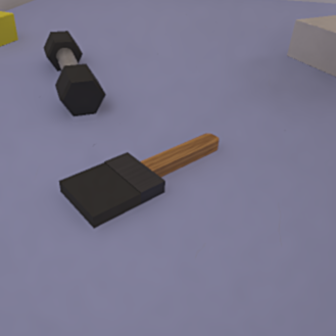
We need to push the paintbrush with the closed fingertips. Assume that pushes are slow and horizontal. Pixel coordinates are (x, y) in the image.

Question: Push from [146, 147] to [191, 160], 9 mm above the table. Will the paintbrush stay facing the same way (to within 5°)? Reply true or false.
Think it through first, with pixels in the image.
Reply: In the image, it goes mostly right.
The center of mass is at [138, 174].
The push's line passes above the center of mass.
Pushing right, above the center of mass, turns it clockwise.
Answer: false
